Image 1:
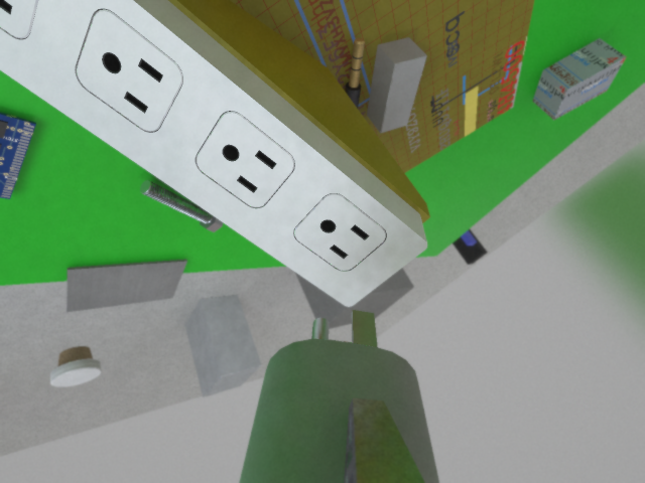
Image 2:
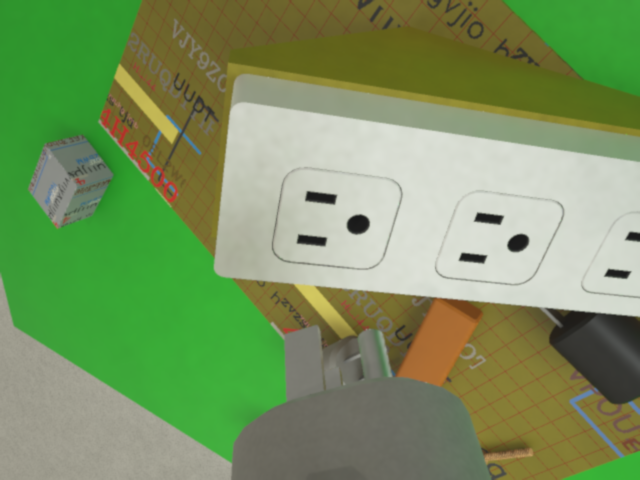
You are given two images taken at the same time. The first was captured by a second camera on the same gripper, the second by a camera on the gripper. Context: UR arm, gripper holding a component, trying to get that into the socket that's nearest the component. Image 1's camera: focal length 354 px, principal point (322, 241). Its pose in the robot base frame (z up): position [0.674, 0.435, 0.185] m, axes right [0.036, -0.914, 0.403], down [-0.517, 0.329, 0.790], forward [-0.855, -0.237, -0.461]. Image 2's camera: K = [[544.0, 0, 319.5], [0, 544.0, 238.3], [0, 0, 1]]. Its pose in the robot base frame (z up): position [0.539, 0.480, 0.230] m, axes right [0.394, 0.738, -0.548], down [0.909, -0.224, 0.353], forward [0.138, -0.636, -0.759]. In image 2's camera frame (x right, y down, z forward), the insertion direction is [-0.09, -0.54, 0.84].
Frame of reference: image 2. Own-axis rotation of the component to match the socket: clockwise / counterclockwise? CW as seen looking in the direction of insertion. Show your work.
Across its tip, its midline runs from (298, 356) to (382, 332)
Matched to the socket, that would run from (296, 341) to (382, 347)
So it's rolled about 30° counterclockwise
Final answer: Clockwise

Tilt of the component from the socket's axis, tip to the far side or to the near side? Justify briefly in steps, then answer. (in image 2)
Tip at (339, 344)
20 mm back along its center line: (353, 442)
If it were straight, that would be at (355, 435)
The difference has a component of 6.6 px to the far side
At about 4.05 px/mm, that's 6.6 / 4.05 = 1.6 mm
Its tail end leans asin(1.6 / 20) = 5° that way, so its tip points to the near side
Final answer: Near side

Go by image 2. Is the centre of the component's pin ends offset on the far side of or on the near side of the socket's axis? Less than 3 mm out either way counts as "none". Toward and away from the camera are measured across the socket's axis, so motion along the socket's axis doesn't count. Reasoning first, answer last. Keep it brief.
Image 2: tip at (339, 344), socket at (336, 222)
Image 1: tip at (340, 325), socket at (339, 235)
Let g be the gap along the axis, d the offset away from image 2's camera, and s the offset to the right in image 2
s ≈ -4.3 mm
In image 2 it looks 22.3 mm out along the axis: 0.53 g + 0.85 d + 0.02 s = 22.3
In image 1 it looks 26.5 mm out along the axis: 0.55 g - 0.81 d - 0.2 s = 26.5
Solving: g = 44.5 mm, d = -1.4 mm
Final answer: none
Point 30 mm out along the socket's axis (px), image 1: (333, 284)
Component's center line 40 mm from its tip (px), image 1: (338, 468)
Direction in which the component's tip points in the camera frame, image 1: [0.06, -0.50, 0.86]
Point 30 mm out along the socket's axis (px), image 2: (352, 296)
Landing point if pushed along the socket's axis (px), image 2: (318, 220)
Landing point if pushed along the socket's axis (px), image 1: (348, 241)

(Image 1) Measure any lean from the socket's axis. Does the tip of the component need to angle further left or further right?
Further right

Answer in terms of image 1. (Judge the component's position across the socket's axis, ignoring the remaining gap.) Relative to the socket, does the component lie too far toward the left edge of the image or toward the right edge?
It lies too far toward the right edge.

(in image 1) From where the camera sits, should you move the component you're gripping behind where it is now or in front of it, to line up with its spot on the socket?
In front
